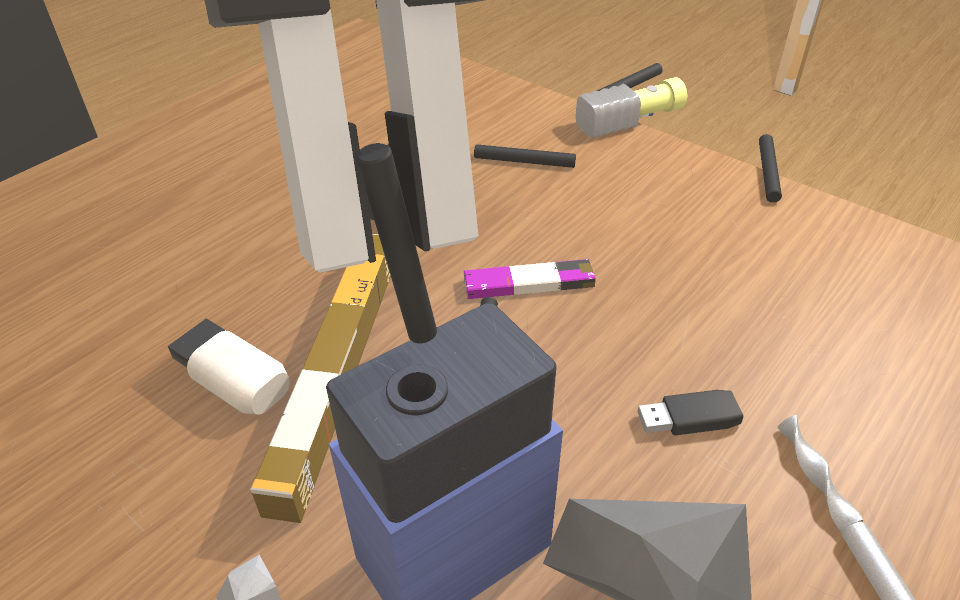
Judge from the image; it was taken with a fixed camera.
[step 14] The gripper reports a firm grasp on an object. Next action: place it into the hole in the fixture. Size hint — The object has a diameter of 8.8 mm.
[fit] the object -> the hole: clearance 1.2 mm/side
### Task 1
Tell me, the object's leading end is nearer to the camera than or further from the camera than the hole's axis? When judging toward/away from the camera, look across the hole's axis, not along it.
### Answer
further
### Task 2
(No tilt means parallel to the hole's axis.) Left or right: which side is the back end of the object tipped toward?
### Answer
Left
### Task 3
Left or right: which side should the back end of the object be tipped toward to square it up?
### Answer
Right
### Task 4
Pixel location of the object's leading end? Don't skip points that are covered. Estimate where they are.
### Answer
x=423, y=333
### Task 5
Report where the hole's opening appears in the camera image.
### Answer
x=416, y=386
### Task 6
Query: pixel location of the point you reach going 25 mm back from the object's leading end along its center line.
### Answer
x=406, y=271
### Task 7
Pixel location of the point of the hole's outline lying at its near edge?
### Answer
x=418, y=401
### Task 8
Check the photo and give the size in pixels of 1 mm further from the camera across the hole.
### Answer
2.7
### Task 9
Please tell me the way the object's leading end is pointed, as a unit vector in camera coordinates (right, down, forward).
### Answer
[0.14, 0.72, 0.68]
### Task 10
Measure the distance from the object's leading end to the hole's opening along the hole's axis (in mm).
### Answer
4 mm
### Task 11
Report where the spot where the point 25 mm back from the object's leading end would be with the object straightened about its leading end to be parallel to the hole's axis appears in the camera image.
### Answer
x=417, y=271
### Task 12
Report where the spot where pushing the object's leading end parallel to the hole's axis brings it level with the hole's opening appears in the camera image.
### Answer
x=423, y=343
